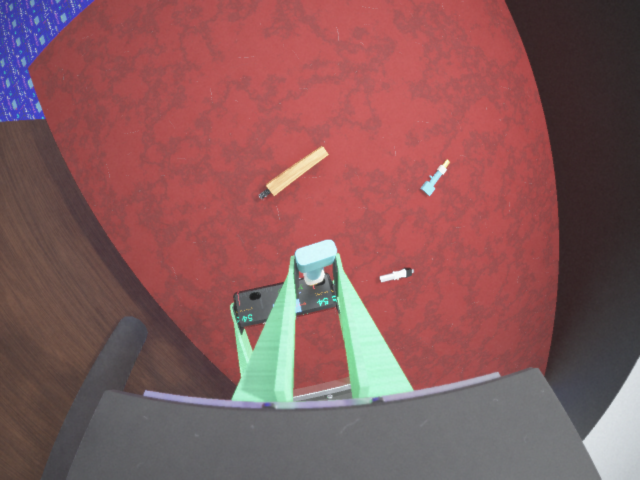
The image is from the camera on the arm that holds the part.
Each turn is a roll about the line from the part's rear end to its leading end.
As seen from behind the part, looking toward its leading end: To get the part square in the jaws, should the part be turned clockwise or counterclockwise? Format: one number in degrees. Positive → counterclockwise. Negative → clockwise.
-16

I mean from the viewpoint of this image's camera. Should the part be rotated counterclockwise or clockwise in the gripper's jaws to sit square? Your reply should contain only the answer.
clockwise

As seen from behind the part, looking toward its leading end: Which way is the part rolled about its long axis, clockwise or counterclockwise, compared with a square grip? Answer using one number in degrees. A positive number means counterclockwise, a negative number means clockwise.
16

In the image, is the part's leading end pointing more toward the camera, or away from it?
away
